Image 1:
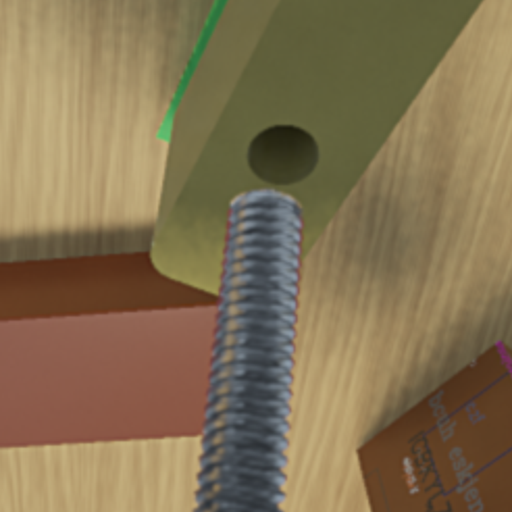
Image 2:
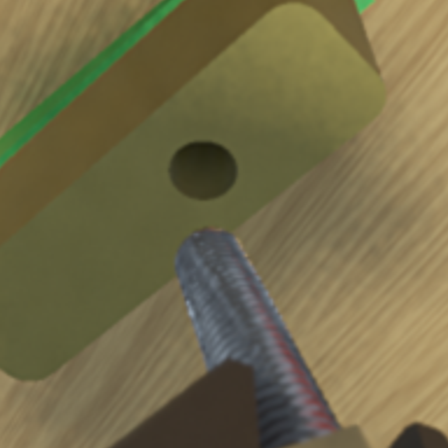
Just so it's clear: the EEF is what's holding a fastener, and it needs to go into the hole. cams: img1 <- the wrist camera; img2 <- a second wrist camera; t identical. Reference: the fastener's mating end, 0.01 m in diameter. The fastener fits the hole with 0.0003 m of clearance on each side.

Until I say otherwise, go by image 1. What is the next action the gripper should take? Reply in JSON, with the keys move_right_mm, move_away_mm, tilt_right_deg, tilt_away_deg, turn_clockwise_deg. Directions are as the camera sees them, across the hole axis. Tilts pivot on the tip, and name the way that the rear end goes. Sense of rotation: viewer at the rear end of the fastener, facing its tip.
{"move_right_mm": 2.4, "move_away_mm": 3.1, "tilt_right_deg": 5, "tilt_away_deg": -18, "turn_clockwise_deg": 0}
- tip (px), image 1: [266, 210]
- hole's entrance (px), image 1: [282, 155]
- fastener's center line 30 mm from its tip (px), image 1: [246, 428]
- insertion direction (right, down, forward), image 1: [0.08, -0.65, 0.75]
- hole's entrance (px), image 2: [203, 171]
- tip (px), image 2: [209, 259]
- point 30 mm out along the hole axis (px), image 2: [196, 293]
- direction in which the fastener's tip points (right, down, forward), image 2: [-0.20, -0.20, 0.96]
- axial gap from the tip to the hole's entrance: 0.0177 m
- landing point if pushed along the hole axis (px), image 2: [211, 191]
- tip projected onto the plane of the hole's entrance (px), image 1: [266, 138]
